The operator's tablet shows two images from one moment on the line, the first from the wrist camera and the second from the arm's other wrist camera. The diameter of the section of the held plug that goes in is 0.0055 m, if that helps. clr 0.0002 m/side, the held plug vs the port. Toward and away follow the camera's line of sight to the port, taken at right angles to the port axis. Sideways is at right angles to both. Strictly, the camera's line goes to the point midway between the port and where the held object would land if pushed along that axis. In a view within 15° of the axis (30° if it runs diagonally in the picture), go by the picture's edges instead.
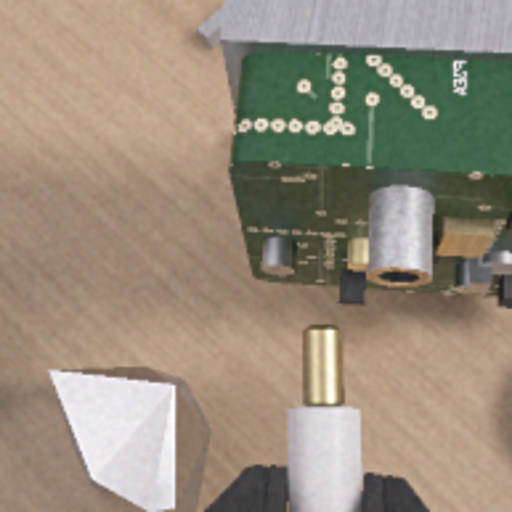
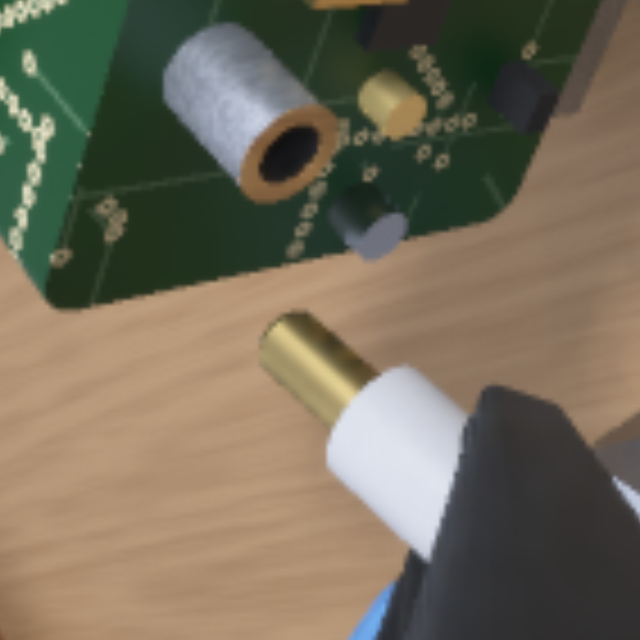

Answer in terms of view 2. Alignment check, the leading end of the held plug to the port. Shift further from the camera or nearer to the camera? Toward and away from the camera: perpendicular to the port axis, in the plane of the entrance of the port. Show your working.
View 2: tip at (279, 334), port at (289, 154)
View 1: tip at (322, 326), port at (399, 276)
Let g be the gap along the axis, d the offset away from view 2's camera, and s the offset to the right in view 2
s ≈ -9.8 mm
In view 2 it looks 9.4 mm out along the axis: 0.81 g + 0.59 d + 0.03 s = 9.4
In view 1 it looks -10.0 mm across the axis (right is positive): -0.74 d + 0.67 s = -10.0
Solving: g = 8.6 mm, d = 4.6 mm
=> nearer

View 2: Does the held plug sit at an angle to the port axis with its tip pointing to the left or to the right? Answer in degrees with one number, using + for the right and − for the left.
-7
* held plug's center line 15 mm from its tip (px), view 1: (324, 441)
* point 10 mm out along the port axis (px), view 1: (396, 346)
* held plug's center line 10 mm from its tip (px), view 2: (366, 412)
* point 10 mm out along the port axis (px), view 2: (363, 232)
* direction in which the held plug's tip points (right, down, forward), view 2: [-0.67, -0.44, 0.59]
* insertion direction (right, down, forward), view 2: [-0.59, -0.52, 0.62]
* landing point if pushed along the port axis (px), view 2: (219, 262)
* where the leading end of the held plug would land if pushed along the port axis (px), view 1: (326, 265)
